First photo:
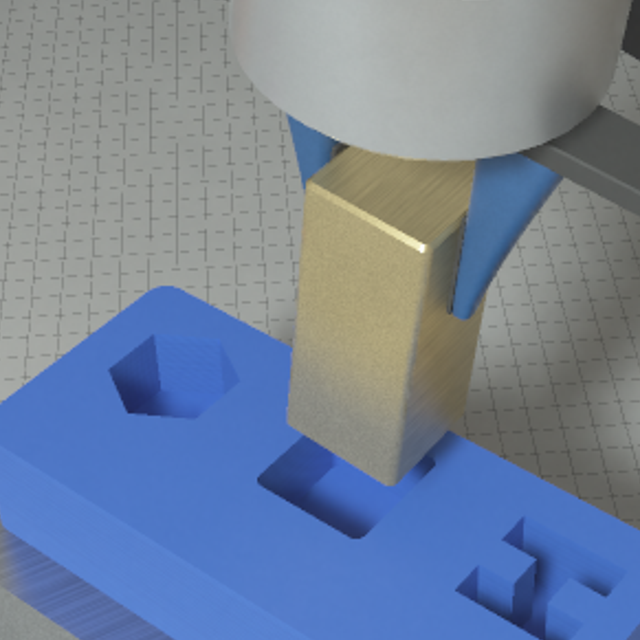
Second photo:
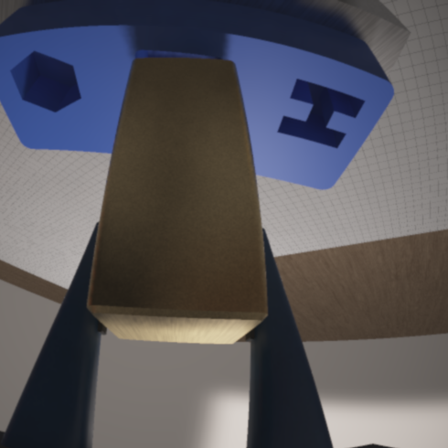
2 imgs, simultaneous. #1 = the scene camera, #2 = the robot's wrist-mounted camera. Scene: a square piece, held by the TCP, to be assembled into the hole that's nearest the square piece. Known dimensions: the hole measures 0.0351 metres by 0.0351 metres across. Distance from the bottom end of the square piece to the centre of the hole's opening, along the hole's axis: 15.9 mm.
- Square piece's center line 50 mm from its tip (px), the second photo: [181, 207]
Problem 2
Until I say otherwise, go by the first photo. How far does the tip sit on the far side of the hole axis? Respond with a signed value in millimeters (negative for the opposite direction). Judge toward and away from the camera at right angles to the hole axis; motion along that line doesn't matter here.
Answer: +3.7
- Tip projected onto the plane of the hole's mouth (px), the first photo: [376, 460]
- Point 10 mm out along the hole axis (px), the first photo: [345, 445]
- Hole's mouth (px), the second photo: [178, 87]
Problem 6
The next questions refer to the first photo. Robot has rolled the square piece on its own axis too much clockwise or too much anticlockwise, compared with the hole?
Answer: anticlockwise
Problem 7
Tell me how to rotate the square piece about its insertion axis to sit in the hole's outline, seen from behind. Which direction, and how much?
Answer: Clockwise, 1.8 degrees
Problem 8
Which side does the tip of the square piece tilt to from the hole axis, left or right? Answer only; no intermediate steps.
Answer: Left
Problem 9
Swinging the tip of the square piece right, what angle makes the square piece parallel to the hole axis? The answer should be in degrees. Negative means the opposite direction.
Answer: +5.4
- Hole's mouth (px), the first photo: [346, 471]
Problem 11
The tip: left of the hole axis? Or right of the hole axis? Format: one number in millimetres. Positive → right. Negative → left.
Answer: +7.9
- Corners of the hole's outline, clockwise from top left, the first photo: [252, 481], [335, 406], [439, 462], [358, 542]
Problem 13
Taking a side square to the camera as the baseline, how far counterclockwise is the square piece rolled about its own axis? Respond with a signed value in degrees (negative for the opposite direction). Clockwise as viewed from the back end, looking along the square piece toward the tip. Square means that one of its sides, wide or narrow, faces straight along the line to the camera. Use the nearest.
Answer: -29.9
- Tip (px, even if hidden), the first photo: [375, 418]
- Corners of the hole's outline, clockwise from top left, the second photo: [134, 49], [226, 58], [215, 123], [139, 114]
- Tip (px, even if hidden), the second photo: [183, 95]
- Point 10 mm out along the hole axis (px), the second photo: [174, 101]
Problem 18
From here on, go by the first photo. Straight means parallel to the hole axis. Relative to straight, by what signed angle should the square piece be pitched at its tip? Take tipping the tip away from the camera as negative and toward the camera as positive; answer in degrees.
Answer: +4.7°
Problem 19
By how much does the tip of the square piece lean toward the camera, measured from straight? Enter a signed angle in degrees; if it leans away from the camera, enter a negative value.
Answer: -4.7°
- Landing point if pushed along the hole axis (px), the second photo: [188, 73]
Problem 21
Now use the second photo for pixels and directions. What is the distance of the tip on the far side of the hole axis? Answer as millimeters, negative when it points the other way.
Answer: -8.3
